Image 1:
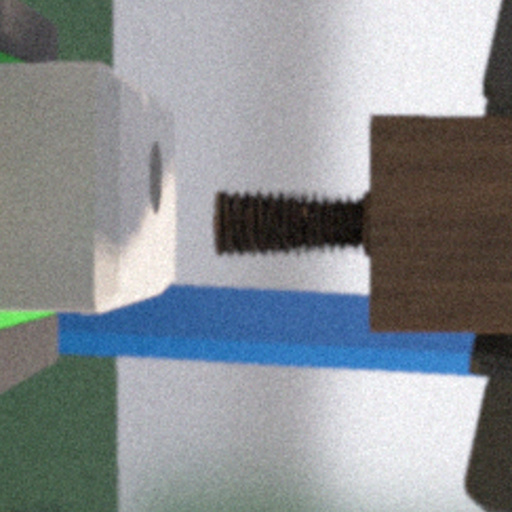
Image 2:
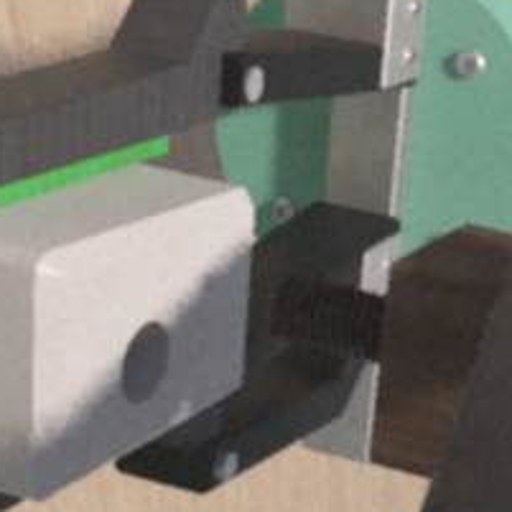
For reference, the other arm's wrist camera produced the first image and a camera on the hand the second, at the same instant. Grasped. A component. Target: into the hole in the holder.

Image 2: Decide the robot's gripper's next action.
Move the component 10.2 mm toward the bottom of the picture and 9.4 mm toward the viewer. Then push it straight in.
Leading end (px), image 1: (217, 223)
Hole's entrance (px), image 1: (156, 178)
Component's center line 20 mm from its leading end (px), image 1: (393, 223)
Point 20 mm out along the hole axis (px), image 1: (314, 177)
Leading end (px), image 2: (282, 304)
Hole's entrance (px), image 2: (145, 362)
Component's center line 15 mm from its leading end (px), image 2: (402, 334)
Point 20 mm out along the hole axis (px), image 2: (310, 407)
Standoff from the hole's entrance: 9.4 mm
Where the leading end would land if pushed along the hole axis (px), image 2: (210, 285)
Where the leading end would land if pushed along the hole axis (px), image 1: (136, 223)

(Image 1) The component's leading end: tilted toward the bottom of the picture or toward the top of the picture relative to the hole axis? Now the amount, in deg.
0°
